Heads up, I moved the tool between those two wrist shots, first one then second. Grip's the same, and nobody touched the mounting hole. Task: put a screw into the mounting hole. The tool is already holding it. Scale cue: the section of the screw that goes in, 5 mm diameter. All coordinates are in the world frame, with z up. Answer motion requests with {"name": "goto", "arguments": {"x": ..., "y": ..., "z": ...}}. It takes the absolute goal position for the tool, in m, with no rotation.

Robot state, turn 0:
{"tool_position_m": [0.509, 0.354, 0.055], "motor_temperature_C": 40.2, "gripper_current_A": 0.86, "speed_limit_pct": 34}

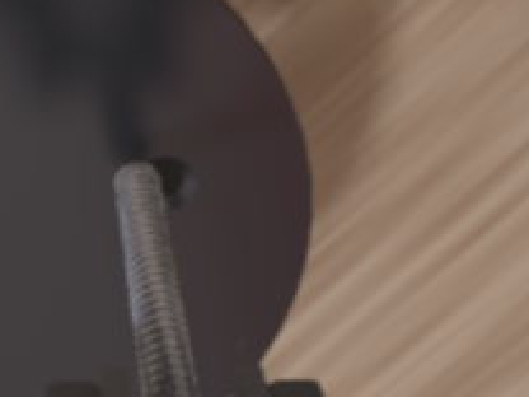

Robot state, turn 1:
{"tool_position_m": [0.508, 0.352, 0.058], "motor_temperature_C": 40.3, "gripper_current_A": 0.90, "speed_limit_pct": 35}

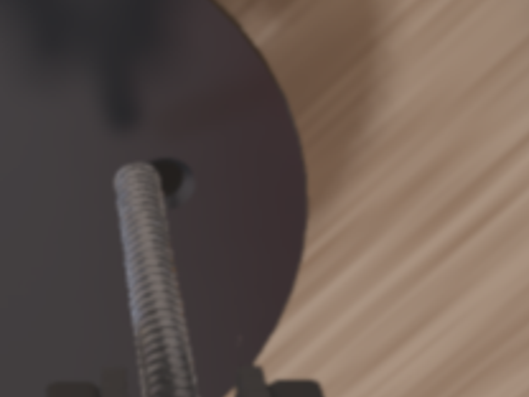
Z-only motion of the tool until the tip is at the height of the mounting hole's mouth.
{"name": "goto", "arguments": {"x": 0.508, "y": 0.352, "z": 0.051}}
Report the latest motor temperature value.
40.3 C
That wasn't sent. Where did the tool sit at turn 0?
[0.509, 0.354, 0.055]
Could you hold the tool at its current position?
{"name": "goto", "arguments": {"x": 0.508, "y": 0.352, "z": 0.058}}
